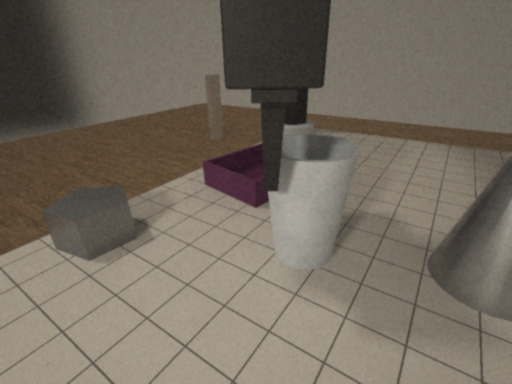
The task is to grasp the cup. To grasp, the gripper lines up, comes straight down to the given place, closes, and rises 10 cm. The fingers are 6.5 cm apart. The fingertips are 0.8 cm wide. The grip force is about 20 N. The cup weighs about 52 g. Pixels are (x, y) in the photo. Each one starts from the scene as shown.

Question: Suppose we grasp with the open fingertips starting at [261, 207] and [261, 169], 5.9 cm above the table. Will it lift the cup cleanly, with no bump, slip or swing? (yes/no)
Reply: no

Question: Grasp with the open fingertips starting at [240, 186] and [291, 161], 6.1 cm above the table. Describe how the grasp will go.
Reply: It slips out as the fingers close.

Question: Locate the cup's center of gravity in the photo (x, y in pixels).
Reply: [306, 204]
